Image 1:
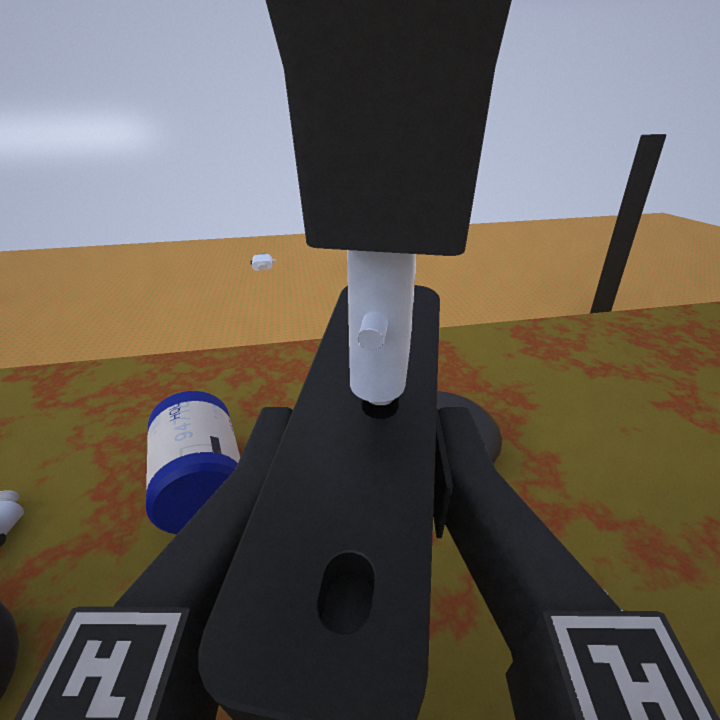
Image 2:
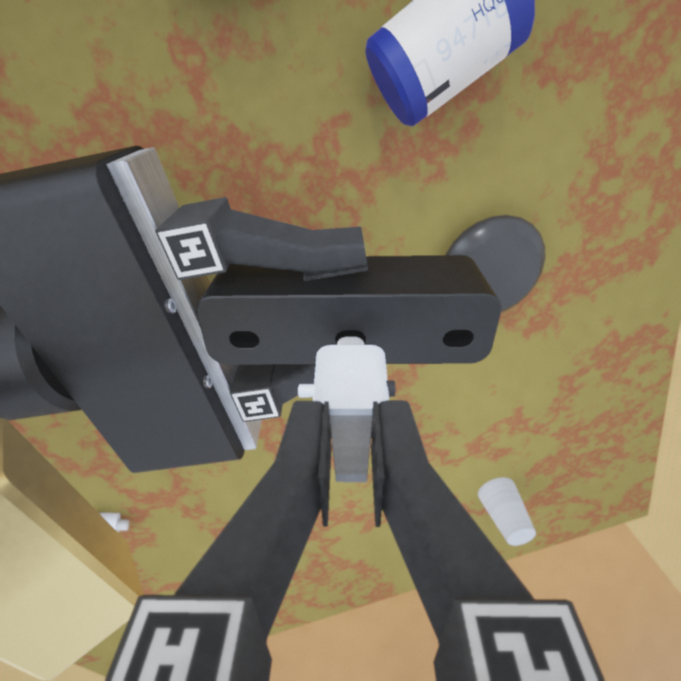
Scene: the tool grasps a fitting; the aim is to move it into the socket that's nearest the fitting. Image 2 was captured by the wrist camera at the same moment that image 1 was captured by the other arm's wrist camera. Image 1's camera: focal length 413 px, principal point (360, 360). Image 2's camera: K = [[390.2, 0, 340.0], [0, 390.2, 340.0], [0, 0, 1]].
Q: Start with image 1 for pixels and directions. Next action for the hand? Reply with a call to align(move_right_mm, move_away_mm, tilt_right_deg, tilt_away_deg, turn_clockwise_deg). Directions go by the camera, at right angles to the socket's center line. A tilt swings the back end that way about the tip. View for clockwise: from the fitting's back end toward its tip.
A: align(0.0, 0.0, 0, 0, 0)
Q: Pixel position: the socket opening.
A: (381, 399)
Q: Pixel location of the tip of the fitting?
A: (381, 389)
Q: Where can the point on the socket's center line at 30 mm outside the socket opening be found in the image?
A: (384, 260)
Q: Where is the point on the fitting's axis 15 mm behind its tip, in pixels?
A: (382, 326)
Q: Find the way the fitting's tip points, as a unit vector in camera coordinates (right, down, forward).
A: [0.01, 0.78, 0.63]
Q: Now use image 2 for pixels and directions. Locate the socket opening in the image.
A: (350, 339)
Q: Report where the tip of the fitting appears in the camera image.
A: (350, 344)
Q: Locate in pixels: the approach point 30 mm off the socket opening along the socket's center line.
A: (350, 401)
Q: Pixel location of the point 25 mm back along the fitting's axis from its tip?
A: (350, 395)
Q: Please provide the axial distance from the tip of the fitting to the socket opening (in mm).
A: 2.6 mm
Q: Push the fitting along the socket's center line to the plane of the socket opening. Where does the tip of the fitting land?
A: (350, 339)
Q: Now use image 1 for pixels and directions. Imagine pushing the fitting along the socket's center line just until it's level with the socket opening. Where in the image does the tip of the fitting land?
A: (381, 399)
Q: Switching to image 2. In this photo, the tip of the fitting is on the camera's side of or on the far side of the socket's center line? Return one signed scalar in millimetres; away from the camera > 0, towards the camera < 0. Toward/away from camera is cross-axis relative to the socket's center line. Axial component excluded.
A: 0.0
